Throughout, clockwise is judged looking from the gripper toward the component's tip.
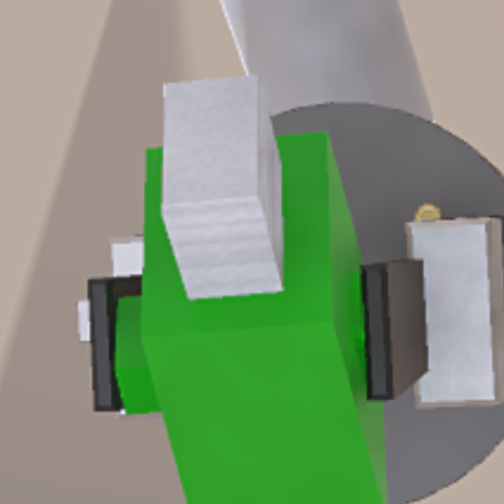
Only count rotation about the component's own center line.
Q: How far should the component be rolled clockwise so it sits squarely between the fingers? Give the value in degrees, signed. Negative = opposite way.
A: -2
